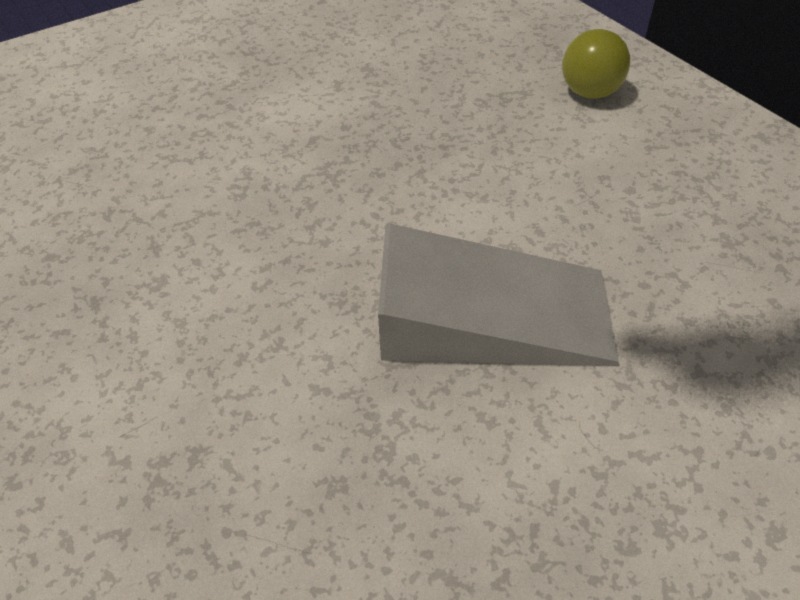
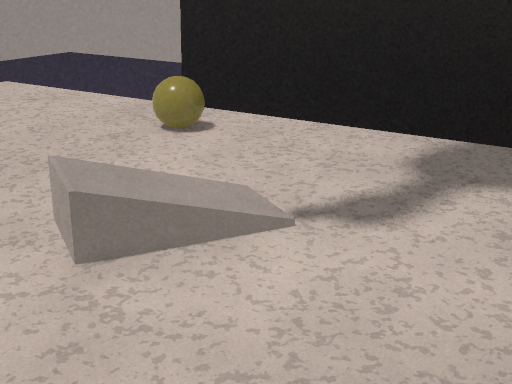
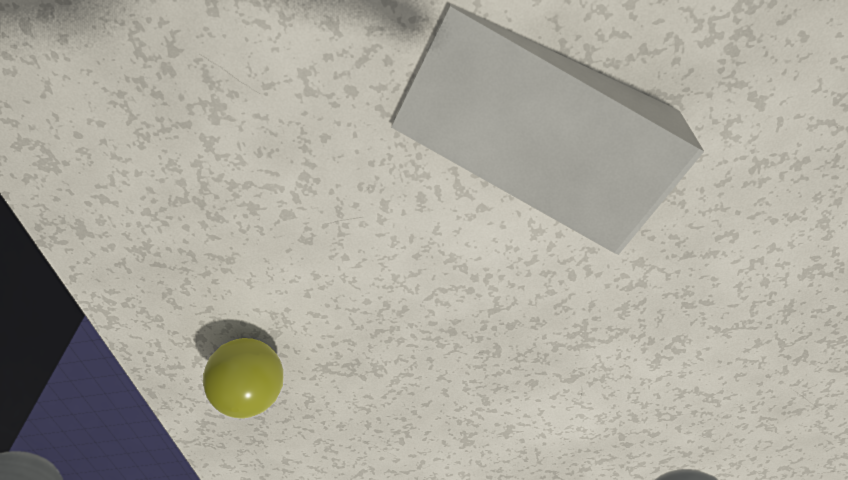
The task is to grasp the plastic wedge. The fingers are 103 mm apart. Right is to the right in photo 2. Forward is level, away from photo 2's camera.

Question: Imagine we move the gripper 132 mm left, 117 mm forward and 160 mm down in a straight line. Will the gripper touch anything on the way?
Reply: Yes.
